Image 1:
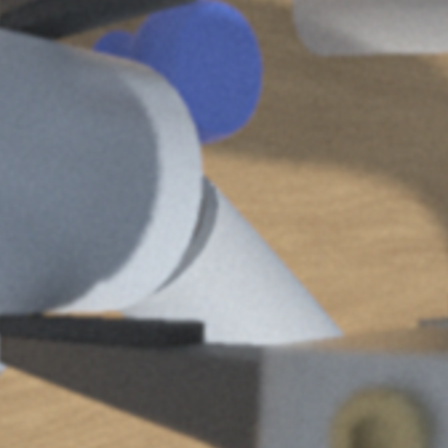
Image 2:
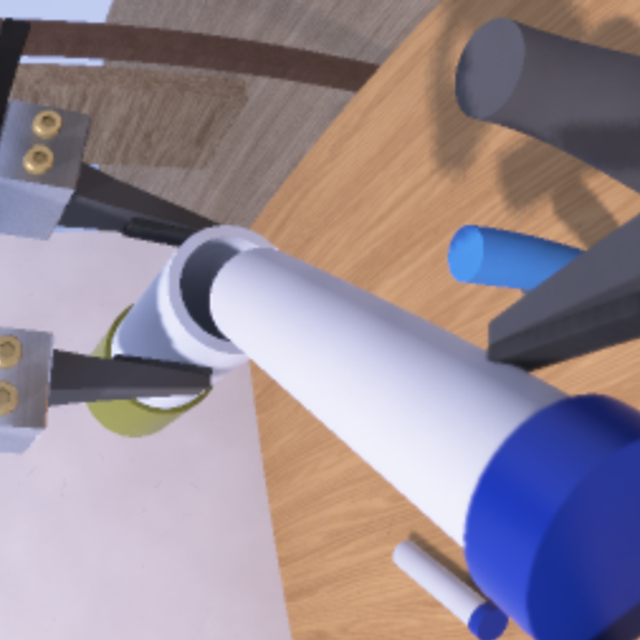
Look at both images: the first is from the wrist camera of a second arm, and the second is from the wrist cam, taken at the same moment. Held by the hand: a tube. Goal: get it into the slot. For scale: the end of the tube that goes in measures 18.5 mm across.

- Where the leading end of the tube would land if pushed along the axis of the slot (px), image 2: [239, 310]

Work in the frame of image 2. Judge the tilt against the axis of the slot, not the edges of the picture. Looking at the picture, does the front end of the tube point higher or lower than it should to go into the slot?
higher

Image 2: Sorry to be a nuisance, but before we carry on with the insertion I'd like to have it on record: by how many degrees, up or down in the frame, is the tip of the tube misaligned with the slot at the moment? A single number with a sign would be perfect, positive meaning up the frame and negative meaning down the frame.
+32°
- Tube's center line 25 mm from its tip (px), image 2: [305, 327]
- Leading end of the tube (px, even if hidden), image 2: [256, 295]
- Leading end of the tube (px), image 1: [145, 228]

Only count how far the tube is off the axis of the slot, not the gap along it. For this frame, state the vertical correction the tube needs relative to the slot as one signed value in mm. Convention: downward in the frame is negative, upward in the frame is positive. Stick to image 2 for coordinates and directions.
+4.3 mm

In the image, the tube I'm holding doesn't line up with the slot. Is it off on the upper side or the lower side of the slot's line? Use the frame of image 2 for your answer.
lower
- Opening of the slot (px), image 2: [233, 288]
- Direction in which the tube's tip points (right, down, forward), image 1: [-0.67, -0.53, -0.52]

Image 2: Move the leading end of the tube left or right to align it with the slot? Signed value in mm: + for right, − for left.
-1.6
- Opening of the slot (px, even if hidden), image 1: [102, 184]
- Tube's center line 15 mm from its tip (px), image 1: [214, 295]
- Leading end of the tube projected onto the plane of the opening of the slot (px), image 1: [92, 225]
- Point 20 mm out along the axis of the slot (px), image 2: [277, 249]

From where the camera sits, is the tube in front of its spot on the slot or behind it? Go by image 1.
behind

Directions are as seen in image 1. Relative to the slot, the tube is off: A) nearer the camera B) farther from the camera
B
